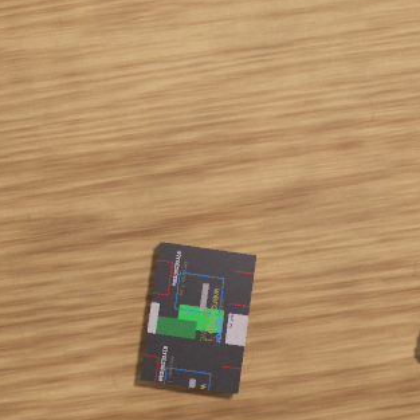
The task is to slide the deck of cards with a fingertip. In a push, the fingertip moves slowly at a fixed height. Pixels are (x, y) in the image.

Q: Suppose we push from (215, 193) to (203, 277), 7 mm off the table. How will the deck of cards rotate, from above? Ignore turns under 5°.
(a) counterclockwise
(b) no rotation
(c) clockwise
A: b
